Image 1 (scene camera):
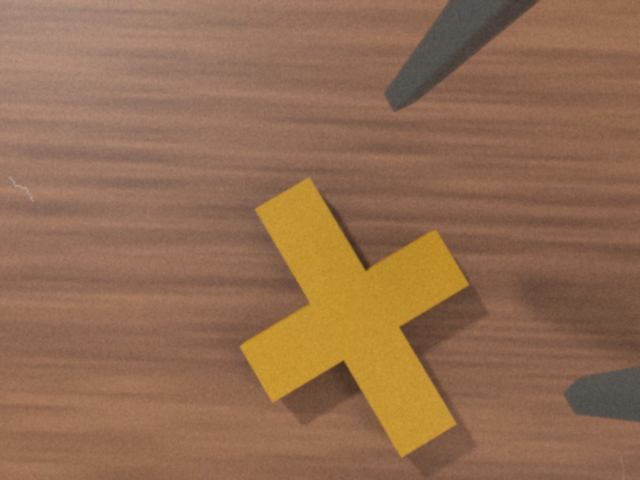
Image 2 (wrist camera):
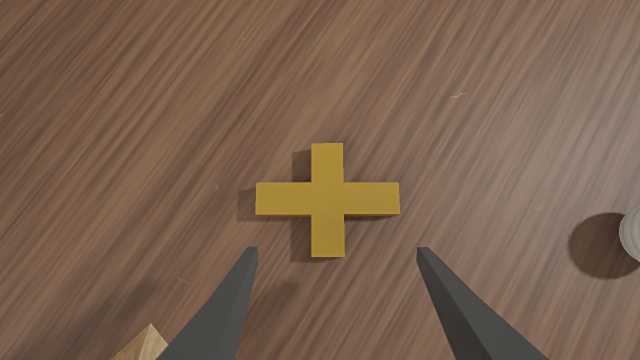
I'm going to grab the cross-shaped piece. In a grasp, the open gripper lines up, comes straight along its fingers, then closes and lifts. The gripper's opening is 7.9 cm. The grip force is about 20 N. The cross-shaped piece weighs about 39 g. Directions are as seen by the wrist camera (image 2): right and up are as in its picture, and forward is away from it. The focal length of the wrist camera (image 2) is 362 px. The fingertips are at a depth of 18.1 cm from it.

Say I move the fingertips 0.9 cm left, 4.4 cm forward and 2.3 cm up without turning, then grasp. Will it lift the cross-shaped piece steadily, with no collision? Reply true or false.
false
